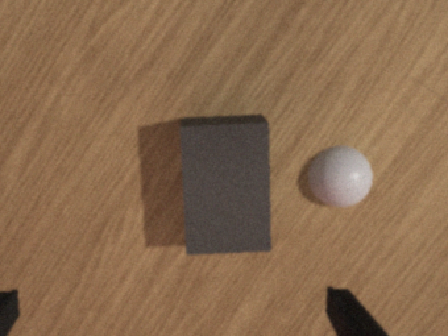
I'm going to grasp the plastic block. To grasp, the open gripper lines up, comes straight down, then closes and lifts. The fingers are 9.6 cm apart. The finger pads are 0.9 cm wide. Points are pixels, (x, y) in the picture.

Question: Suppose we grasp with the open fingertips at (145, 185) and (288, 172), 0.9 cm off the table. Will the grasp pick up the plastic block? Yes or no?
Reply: Yes
